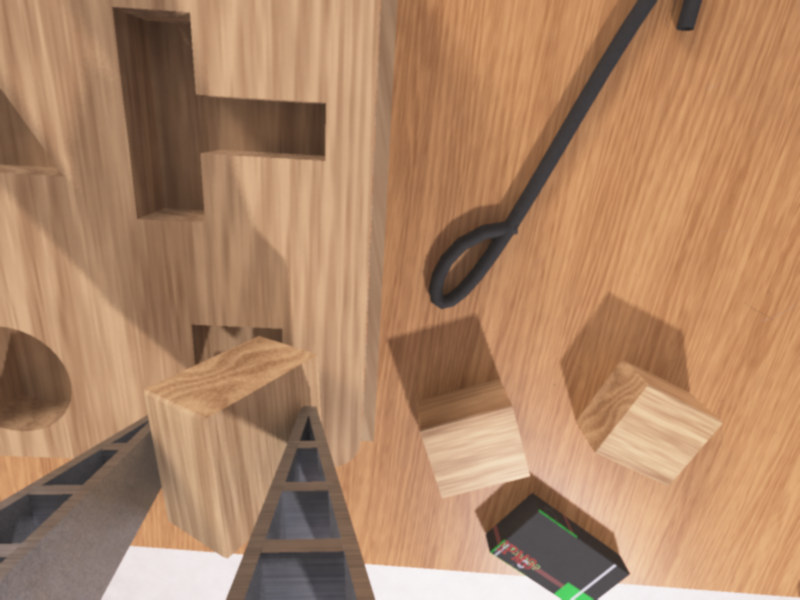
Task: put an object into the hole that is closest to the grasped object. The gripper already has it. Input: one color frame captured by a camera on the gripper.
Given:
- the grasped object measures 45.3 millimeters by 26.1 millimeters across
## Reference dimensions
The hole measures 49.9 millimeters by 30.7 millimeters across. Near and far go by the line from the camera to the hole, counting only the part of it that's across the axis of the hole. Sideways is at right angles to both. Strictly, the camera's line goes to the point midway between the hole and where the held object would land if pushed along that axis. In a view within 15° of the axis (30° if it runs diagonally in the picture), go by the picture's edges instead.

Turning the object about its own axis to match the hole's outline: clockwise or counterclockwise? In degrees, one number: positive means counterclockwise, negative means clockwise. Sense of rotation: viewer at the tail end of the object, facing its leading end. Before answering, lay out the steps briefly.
Across its leading end, its midline runs from (288, 346) to (297, 456)
Matched to the hole, that would run from (291, 347) to (294, 455)
So it's rolled about 3° counterclockwise
Answer: -3
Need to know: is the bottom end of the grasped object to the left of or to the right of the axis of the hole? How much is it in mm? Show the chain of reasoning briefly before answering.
Leading end at (293, 403), hole at (240, 390)
Gap along the axis ≈ 8.9 mm
Pushed straight in, it lands at (297, 390)
Its miss has a component of 52.7 px right
Scale that way ≈ 2.81 px/mm
Offset = 52.7 / 2.81 = 18.8 mm
Answer: Right, 18.8 mm
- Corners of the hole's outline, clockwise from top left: (191, 324), (282, 328), (284, 449), (202, 446)
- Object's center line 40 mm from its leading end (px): (193, 470)
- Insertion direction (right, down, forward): [-0.02, -0.34, 0.94]
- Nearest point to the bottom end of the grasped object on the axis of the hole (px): (233, 403)
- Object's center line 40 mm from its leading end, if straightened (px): (266, 486)
